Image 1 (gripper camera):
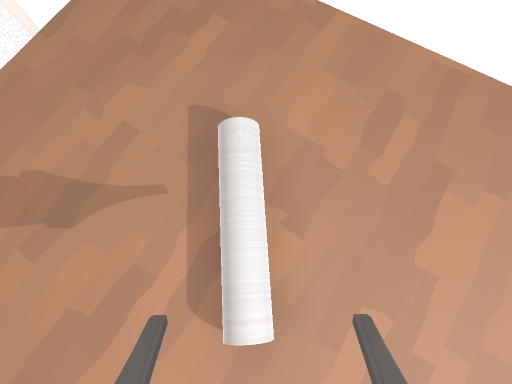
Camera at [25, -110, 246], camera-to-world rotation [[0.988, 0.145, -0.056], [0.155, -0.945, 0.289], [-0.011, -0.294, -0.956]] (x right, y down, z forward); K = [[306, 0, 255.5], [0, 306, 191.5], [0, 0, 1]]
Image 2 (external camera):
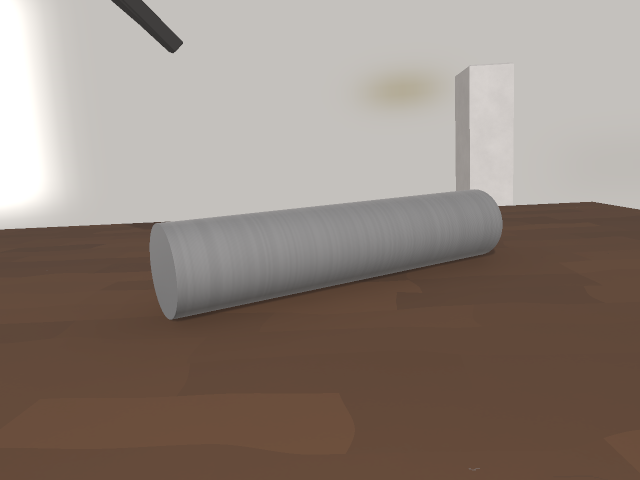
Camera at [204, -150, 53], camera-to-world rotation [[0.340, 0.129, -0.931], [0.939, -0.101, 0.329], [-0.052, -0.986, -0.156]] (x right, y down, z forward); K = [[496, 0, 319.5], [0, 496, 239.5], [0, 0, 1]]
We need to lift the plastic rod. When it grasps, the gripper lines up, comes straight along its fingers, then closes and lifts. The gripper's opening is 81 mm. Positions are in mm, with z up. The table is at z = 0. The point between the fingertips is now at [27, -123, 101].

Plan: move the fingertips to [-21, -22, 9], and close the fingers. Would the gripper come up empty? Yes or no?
No
